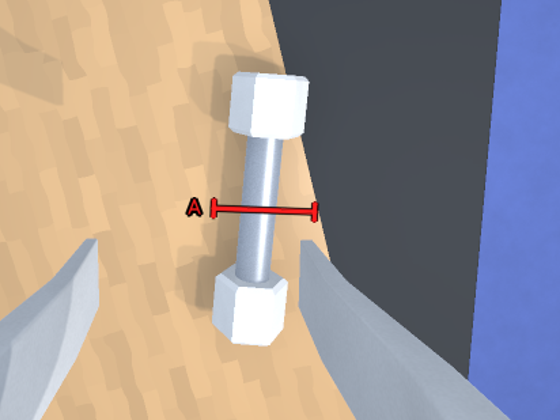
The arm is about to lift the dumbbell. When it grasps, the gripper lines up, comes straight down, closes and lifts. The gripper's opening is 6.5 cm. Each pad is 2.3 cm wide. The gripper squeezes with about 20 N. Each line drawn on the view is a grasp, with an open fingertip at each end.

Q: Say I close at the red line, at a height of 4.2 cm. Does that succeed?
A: No
